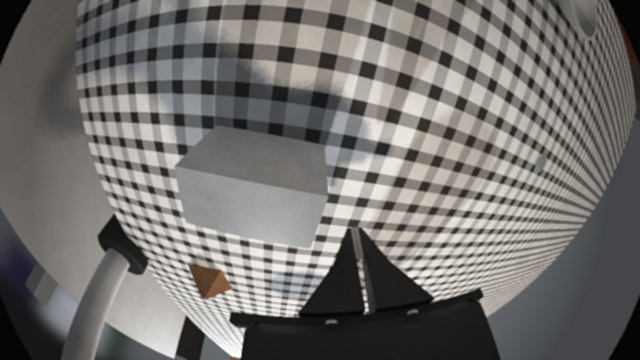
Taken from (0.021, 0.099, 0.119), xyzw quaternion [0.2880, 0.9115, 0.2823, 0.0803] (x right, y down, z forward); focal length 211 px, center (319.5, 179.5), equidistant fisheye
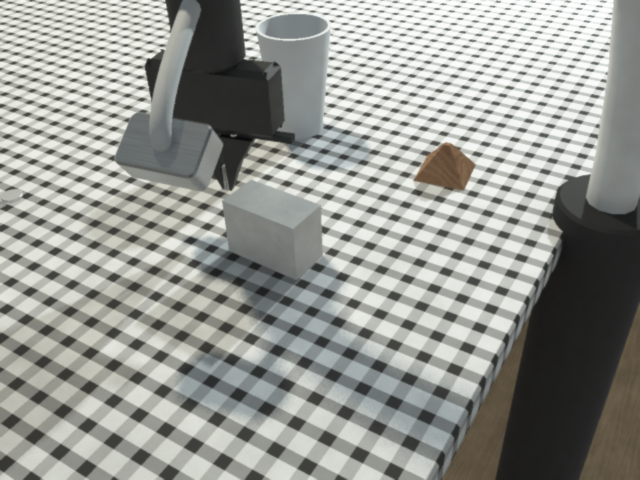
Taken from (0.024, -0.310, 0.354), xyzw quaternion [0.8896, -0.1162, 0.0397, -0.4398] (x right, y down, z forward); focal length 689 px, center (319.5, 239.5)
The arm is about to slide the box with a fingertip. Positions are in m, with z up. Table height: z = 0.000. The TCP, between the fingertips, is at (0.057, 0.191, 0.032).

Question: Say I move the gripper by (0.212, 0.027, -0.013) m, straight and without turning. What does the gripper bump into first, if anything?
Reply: The pyramid
